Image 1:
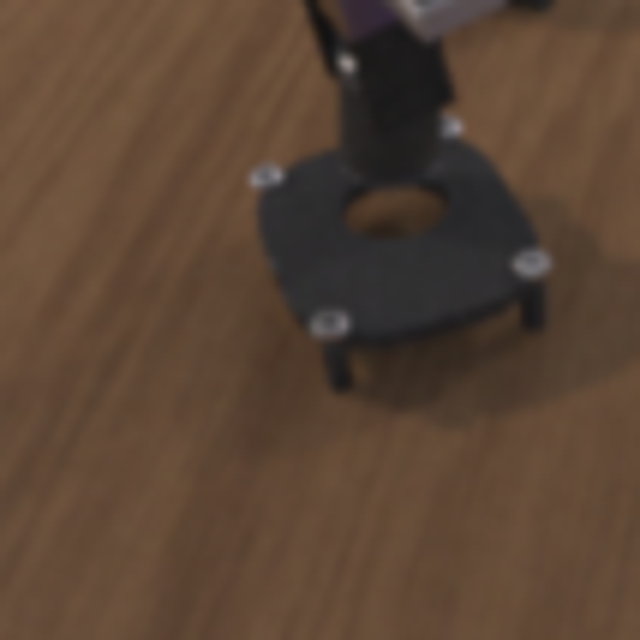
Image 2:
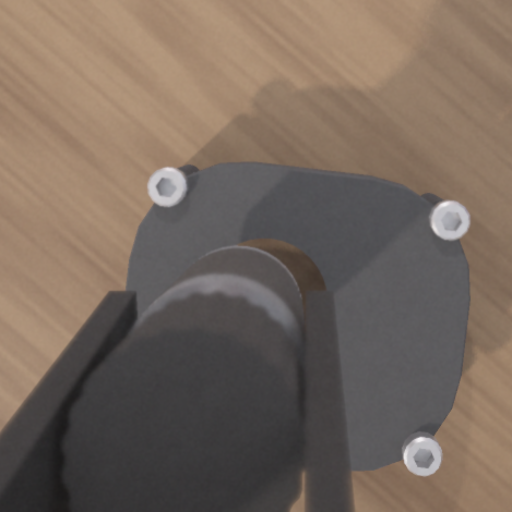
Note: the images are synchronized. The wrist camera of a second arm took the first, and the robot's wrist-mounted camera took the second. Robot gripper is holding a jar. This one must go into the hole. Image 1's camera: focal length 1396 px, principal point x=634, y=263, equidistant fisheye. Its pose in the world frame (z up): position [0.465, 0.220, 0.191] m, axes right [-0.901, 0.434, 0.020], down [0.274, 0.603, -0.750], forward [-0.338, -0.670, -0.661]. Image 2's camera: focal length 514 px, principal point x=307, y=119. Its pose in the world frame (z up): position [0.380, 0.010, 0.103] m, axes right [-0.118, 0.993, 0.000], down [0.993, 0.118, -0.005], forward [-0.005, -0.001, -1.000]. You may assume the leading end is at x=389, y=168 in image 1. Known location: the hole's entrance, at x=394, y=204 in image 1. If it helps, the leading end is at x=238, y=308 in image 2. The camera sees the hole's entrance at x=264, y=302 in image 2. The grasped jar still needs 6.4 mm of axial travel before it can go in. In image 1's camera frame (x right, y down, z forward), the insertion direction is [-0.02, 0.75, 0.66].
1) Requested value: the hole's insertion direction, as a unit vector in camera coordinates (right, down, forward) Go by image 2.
[0.00, 0.01, 1.00]
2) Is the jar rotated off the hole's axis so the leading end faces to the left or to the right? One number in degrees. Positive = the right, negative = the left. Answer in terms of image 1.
-5.3
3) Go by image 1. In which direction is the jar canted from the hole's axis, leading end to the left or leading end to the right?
left
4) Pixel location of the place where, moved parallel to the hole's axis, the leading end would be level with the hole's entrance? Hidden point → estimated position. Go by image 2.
x=243, y=295
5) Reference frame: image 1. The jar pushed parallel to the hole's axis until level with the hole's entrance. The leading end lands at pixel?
x=392, y=193
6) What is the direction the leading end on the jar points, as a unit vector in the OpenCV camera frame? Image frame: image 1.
[-0.11, 0.76, 0.64]
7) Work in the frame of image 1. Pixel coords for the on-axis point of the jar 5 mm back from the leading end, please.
x=389, y=147
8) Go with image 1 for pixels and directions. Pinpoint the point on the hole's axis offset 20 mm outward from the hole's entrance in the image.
x=385, y=123
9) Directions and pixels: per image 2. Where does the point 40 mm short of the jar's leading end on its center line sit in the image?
x=188, y=443
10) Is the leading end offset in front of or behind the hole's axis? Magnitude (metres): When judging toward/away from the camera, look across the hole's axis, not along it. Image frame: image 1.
behind, 0.0037 m
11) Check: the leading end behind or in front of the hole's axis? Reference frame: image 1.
behind
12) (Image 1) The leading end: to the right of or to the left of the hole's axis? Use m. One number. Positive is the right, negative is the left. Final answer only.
-0.0002
